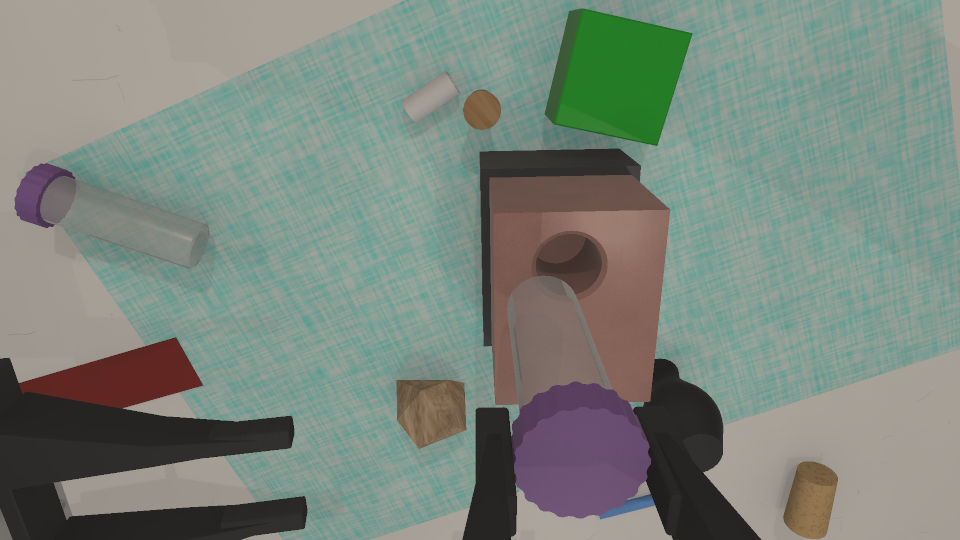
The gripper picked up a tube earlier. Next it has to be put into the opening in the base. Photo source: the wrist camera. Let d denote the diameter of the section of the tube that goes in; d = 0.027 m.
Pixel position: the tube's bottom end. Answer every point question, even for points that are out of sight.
[542, 307]

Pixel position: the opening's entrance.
[569, 267]

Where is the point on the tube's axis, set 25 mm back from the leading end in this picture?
[550, 338]

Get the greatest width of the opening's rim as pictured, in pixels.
67

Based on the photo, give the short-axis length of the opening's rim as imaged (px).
61

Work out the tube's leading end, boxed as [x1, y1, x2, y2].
[510, 278, 573, 335]

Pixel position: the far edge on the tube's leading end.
[551, 333]

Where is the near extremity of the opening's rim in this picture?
[560, 237]

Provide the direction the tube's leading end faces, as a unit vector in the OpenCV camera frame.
[-0.01, -0.37, 0.93]

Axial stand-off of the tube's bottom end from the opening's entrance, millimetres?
21.8 mm

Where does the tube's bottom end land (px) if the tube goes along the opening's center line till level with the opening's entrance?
[536, 284]

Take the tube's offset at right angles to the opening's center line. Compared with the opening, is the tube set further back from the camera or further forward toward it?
Further back

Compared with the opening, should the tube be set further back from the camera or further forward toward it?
Further forward

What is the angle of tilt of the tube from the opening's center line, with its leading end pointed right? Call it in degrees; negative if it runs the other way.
0.0

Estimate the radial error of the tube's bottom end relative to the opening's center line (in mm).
15.4
